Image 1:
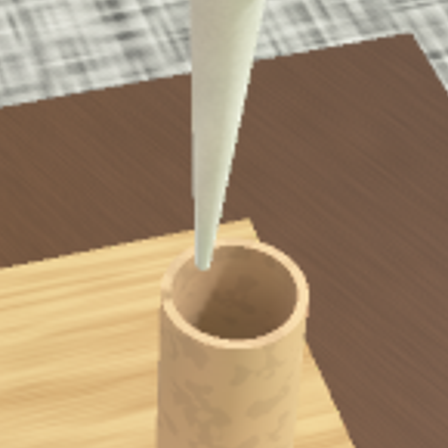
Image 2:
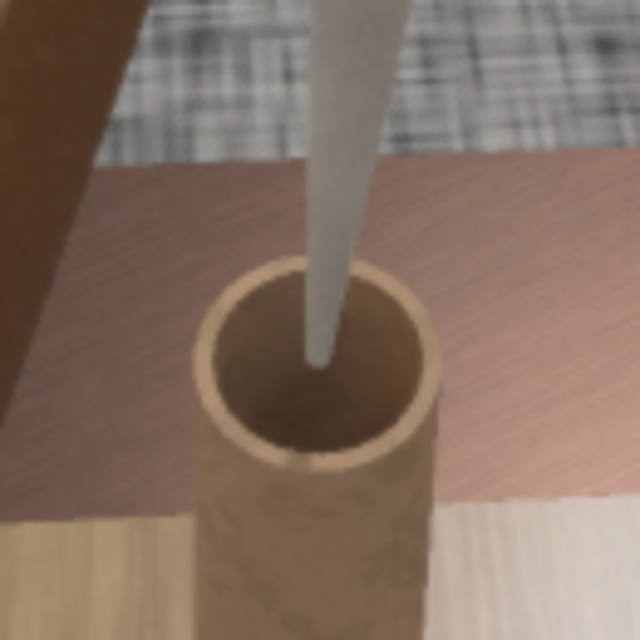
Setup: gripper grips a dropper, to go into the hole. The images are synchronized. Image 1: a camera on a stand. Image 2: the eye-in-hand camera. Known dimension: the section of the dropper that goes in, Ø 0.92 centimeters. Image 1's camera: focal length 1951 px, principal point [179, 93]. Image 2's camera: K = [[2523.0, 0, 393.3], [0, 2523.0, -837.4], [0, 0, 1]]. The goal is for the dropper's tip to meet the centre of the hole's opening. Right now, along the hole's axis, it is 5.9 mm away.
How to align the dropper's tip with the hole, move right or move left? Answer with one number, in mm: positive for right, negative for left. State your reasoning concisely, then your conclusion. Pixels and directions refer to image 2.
Lower end at [317, 356], hole at [318, 358]
Gap along the axis ≈ 5.9 mm
Pushed straight in, it lands at [316, 409]
Its miss has a component of 0.3 px left
Scale that way ≈ 13.18 px/mm
Offset = 0.3 / 13.18 = 0.0 mm
Answer: 0.0
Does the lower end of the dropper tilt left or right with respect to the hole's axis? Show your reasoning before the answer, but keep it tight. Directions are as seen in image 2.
Lower end at [317, 356]
30 mm back along its center line: [353, 57]
If it were straight, that would be at [327, 60]
The difference has a component of 26.1 px right
At about 14.55 px/mm, that's 26.1 / 14.55 = 1.8 mm
Its rear end leans asin(1.8 / 30) = 3° that way, so its lower end points left
Answer: Left
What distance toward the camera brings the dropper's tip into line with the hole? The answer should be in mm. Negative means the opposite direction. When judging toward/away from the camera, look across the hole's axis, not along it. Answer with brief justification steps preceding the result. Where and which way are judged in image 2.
Image 2: lower end at [317, 356], hole at [318, 358]
Image 1: lower end at [202, 264], hole at [234, 291]
Let g be the gap along the axis, d the offset away from image 2's camera, and s the offset to the right in image 2
s ≈ 0.0 mm
In image 2 it looks 0.1 mm out along the axis: 0.61 g + 0.79 d = 0.1
In image 1 it looks -4.2 mm across the axis (right is positive): 0.96 d + 0.29 s = -4.2
Solving: g = 5.8 mm, d = -4.4 mm
Answer: -4.4
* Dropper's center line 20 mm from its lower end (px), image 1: [212, 154]
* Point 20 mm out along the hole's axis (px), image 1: [242, 178]
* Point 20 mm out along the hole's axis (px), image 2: [323, 173]
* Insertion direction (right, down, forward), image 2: [-0.04, 0.89, 0.45]
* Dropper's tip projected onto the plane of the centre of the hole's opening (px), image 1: [201, 296]
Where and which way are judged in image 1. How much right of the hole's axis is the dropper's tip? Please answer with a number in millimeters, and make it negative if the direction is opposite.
-4.2
